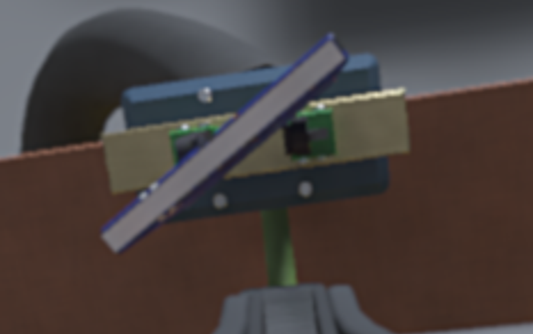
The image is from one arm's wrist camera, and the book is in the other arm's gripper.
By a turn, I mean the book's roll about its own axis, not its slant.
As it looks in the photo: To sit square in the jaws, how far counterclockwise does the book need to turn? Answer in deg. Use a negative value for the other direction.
-31

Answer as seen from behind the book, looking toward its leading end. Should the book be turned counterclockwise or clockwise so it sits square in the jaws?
counterclockwise

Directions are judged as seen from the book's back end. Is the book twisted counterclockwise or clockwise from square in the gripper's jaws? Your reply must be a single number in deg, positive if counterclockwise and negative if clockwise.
-31

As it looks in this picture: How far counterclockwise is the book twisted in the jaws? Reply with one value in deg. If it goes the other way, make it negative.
31
